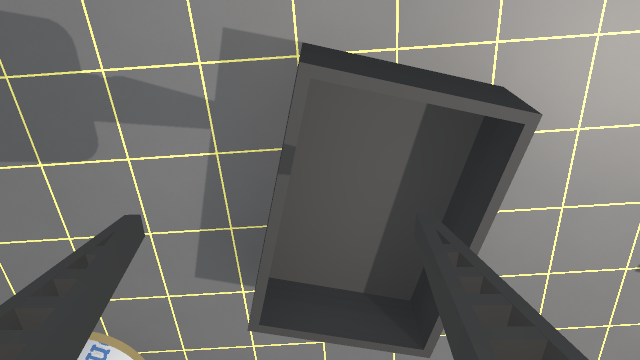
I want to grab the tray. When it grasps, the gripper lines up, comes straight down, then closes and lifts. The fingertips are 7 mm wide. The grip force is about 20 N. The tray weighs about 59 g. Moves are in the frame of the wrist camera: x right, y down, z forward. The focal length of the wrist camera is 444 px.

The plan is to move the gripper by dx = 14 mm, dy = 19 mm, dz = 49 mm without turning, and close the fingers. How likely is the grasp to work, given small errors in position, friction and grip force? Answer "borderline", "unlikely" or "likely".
likely

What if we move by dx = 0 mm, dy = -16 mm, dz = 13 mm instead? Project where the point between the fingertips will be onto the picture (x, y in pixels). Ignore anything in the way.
(283, 165)

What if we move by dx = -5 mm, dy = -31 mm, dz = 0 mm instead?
(262, 109)
